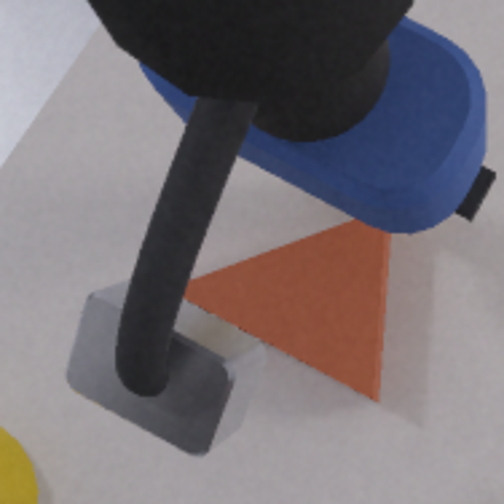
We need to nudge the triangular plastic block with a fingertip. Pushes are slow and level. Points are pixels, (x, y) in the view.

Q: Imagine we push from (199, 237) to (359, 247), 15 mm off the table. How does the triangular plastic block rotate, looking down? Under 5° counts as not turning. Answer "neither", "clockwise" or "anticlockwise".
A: clockwise
